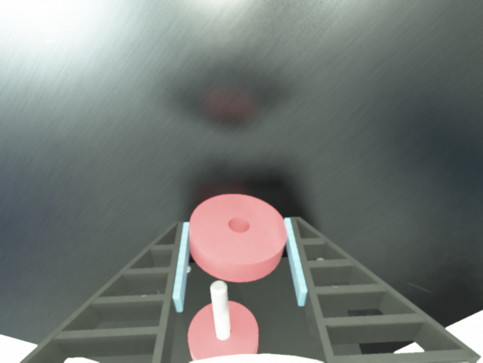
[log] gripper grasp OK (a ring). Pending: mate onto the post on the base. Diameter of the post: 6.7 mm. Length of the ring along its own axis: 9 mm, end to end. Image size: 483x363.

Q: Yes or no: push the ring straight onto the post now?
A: No. Tilt the ring's tail end 8 deg left, pivoting on its leading end. Move the ring 7.7 mm left and 1.2 mm farther from the camera. Then guide it straight on.
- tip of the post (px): [218, 285]
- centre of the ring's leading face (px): [236, 242]
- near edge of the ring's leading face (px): [240, 282]
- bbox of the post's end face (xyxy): [213, 281, 224, 290]
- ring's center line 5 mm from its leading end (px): [237, 233]
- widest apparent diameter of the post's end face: 11 px
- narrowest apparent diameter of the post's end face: 9 px
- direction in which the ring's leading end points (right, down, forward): [-0.12, 0.80, 0.59]
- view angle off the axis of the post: 36 deg
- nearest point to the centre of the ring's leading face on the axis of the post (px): [214, 242]
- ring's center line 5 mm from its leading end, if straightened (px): [235, 232]
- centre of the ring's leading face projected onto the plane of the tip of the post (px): [237, 286]
